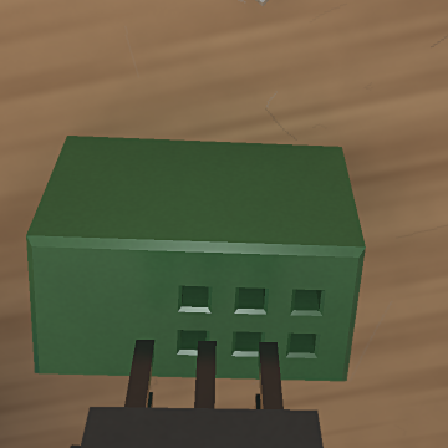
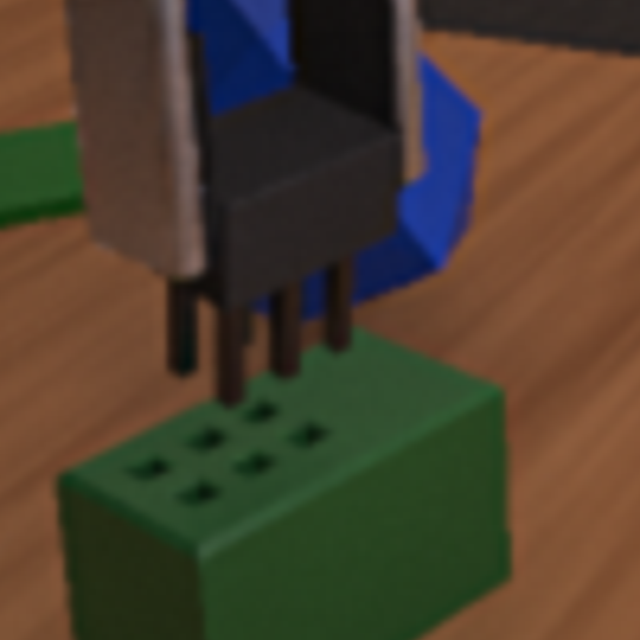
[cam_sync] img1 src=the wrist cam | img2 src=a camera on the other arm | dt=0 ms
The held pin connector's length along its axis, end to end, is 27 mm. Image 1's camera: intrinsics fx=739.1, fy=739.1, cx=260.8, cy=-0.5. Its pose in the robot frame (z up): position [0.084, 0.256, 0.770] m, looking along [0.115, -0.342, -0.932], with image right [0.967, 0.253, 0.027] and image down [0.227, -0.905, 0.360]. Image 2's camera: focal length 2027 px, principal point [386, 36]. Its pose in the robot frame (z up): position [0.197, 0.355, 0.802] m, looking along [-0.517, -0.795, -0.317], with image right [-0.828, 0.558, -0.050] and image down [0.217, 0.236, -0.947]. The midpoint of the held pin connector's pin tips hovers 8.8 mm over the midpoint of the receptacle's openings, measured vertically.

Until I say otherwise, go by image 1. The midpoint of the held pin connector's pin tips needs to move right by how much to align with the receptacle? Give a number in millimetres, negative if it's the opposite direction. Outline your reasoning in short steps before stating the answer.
Leading end at [205, 374], receptacle at [249, 323]
Gap along the axis ≈ 8.8 mm
Pushed straight in, it lands at [208, 323]
Its miss has a component of 41.7 px left
Scale that way ≈ 6.98 px/mm
Offset = 41.7 / 6.98 = 6.0 mm
So: 6.0

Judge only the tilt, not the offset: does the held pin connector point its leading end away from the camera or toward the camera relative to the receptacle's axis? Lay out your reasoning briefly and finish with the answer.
If it were straight, the held pin connector would be seen about 48° from end-on
It's seen about 41° from end-on
Its tail end leans 48 - 41 = 7° toward the camera, so its leading end points away from the camera
So: Away

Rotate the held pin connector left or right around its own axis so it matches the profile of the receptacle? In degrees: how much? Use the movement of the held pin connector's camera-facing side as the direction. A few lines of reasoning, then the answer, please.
Across its leading end, its midline runs from [135, 373] to [274, 376]
Matched to the receptacle, that would run from [135, 373] to [274, 376]
So it's rolled about 0°
So: 0°
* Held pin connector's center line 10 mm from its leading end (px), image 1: [203, 436]
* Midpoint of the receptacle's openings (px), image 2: [228, 450]
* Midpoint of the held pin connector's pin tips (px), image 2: [260, 358]
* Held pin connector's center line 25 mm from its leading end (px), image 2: [262, 160]
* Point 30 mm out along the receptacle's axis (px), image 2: [206, 201]
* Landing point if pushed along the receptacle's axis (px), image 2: [265, 428]

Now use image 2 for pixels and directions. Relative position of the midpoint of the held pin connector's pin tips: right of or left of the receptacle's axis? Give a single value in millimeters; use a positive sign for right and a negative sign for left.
4.4

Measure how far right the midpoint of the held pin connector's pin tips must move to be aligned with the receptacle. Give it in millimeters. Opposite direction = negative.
-4.4

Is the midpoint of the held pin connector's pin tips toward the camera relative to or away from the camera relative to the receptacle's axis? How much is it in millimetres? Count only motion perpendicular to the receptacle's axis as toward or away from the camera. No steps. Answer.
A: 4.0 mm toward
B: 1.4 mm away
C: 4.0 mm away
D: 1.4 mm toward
C

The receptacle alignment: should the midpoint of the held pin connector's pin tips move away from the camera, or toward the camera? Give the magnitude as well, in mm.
Toward, 4.0 mm
